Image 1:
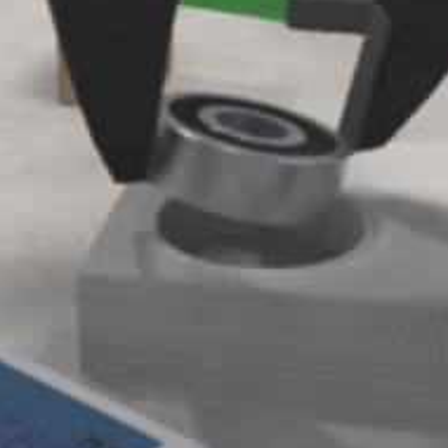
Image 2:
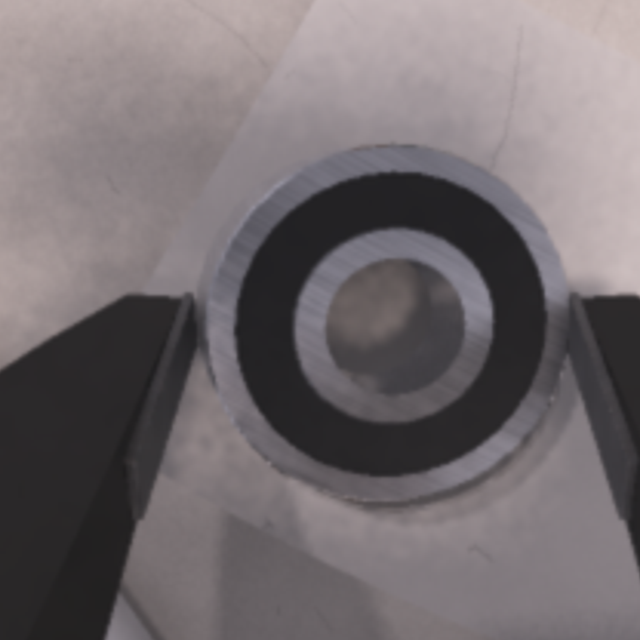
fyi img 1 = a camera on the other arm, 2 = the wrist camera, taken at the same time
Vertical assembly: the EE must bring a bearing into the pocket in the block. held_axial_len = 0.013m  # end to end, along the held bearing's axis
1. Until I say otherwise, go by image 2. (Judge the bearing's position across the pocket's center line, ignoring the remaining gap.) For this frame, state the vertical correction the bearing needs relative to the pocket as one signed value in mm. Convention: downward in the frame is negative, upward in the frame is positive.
-6.5 mm
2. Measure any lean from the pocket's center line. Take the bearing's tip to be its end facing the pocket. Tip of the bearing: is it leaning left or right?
Left.
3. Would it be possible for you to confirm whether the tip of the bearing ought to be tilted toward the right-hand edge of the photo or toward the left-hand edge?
It ought to be tilted toward the right-hand edge.
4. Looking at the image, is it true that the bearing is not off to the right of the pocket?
Yes
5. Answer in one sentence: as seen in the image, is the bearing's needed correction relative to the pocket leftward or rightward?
Its needed correction is rightward.
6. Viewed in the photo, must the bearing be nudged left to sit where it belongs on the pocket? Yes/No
No
